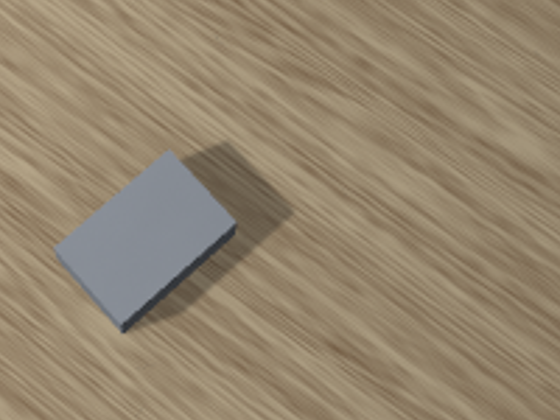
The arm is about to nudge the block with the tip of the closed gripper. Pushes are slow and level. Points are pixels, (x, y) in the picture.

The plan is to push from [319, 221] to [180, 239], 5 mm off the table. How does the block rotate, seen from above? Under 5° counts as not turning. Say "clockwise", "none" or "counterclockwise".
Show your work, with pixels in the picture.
In the picture, it goes mostly left.
The center of mass is at [146, 241].
The push's line passes through the center of mass.
Pushing left, through the center of mass, slides it with almost no turn.
Answer: none
